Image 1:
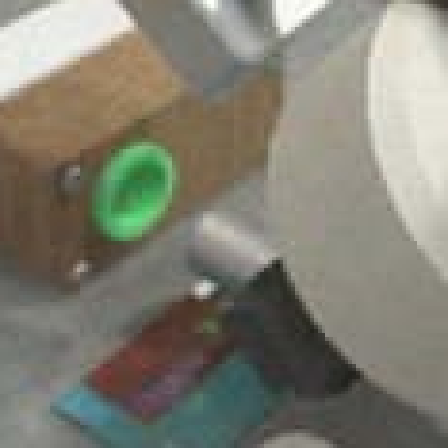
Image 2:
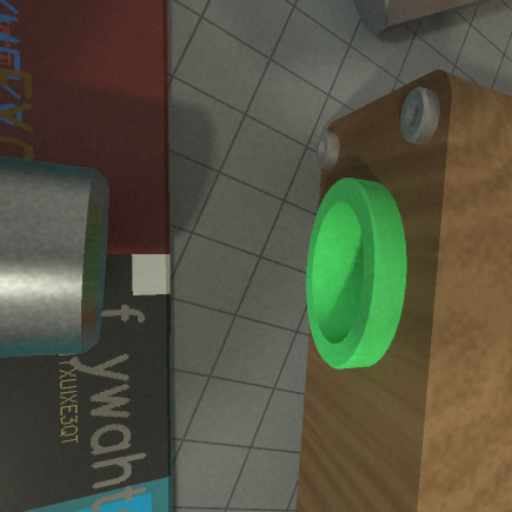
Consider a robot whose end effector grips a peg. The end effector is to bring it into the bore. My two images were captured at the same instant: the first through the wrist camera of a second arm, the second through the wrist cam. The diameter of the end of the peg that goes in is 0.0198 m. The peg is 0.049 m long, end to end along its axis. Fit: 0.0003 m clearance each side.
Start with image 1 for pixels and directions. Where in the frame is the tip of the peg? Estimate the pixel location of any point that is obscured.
[209, 237]
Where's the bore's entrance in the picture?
[139, 196]
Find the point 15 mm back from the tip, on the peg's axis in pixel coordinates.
[253, 263]
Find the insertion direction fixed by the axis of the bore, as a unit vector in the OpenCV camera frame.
[-0.71, -0.40, 0.58]
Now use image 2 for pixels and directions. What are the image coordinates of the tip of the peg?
[103, 261]
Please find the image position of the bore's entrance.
[335, 272]
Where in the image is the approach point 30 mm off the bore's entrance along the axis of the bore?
[48, 259]
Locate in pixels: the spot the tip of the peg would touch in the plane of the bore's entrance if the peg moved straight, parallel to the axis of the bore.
[334, 272]
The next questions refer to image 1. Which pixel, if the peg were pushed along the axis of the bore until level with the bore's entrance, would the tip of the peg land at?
[139, 196]
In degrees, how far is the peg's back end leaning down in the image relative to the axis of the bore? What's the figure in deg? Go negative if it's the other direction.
0
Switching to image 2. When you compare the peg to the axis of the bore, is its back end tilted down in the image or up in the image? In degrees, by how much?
0 degrees
